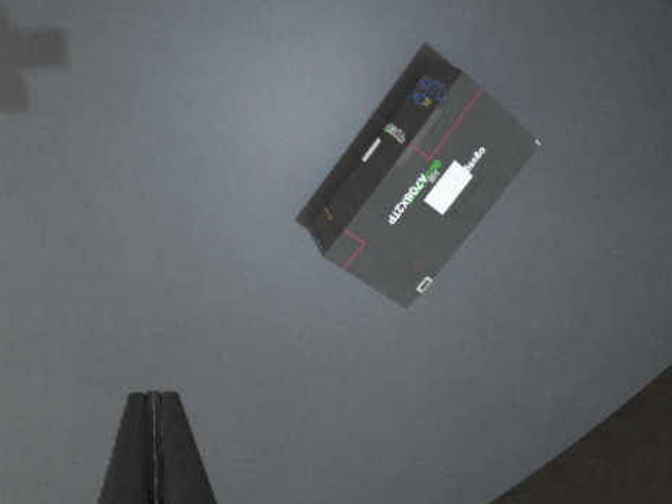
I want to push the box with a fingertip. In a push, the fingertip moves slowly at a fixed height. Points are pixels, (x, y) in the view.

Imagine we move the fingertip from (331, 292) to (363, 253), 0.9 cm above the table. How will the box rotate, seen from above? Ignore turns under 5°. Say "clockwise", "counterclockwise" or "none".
none
